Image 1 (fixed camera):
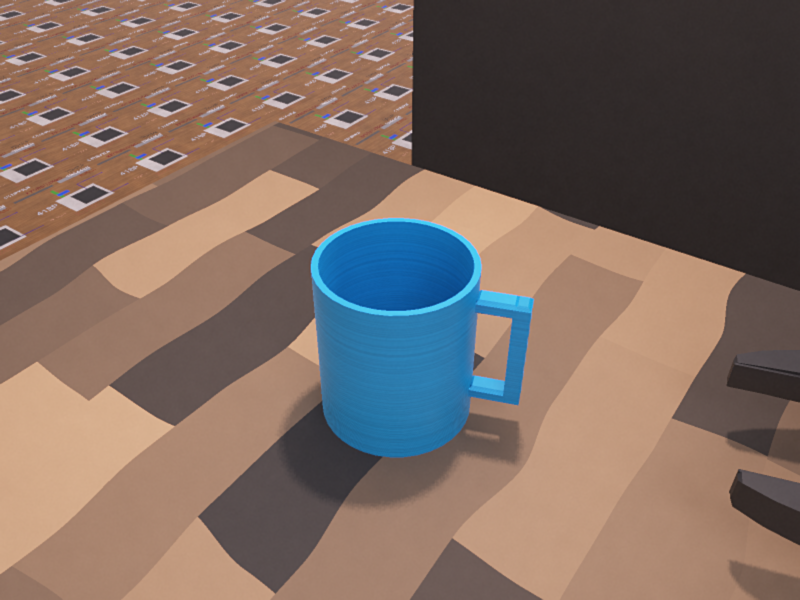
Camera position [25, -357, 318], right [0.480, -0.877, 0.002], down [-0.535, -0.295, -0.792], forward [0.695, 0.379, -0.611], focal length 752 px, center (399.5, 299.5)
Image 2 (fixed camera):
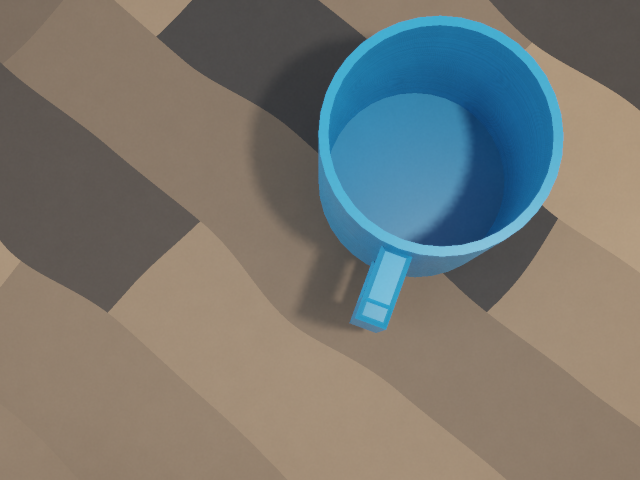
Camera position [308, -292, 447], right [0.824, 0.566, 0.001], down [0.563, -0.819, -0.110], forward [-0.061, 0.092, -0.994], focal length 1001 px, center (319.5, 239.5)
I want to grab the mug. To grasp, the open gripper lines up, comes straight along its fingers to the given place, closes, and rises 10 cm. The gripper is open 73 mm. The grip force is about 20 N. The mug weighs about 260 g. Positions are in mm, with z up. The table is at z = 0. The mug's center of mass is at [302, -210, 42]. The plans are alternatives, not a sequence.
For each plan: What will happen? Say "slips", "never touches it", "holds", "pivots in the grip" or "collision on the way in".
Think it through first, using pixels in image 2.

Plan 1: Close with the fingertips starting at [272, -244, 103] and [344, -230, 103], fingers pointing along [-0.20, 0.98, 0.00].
Open fingertips: [312, 179] and [507, 260]
Their height above the table: 103 mm
Way in: clear.
The fingers overlap it by 10 mm from their tips.
They meet a corner or a slope.
That's too steep for friction to hold.
Answer: slips

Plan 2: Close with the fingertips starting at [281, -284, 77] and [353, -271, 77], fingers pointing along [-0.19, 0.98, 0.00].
Open fingertips: [270, 293] and [453, 373]
Their height above the table: 77 mm
Way in: clear.
Between the pads: nothing. They close 4 mm short of it.
Answer: never touches it

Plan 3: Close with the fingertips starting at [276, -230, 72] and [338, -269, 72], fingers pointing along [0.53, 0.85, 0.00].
Open fingertips: [342, 168] and [420, 345]
Their height above the table: 72 mm
Way in: a finger hits the mug at [323, 172].
Answer: collision on the way in

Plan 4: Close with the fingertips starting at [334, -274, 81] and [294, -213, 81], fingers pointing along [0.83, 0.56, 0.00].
Open fingertips: [407, 351] and [407, 153]
Their height above the table: 81 mm
Way in: a finger hits the mug at [321, 153].
Answer: collision on the way in
